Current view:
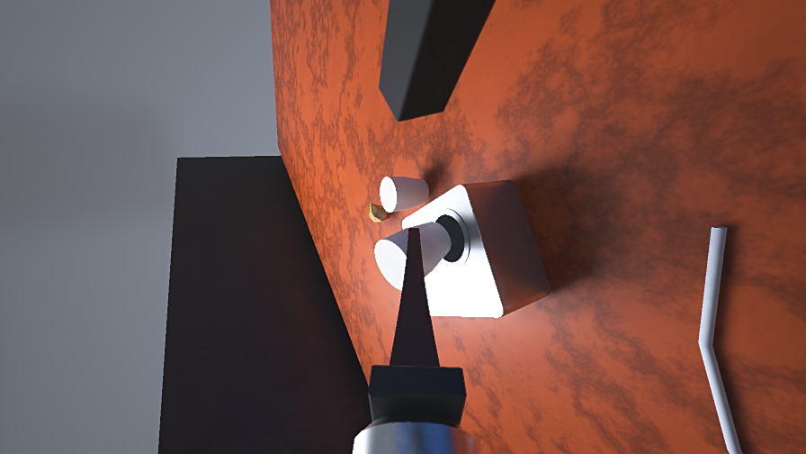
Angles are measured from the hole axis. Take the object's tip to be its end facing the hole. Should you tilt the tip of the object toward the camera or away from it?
toward

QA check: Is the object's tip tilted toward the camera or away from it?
The tip is tilted 7° away from the camera.

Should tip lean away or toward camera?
toward

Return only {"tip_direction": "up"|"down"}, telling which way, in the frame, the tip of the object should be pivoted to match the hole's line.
{"tip_direction": "down"}

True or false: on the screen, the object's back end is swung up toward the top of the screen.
False

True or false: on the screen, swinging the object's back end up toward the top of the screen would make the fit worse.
False

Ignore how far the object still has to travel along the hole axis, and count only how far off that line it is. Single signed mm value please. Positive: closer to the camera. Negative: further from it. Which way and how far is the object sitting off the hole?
-3.9

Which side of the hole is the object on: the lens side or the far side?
the far side

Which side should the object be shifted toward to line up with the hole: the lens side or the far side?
the lens side

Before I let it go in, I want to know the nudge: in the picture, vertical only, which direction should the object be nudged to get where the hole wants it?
Down

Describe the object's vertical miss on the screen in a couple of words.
Too far up
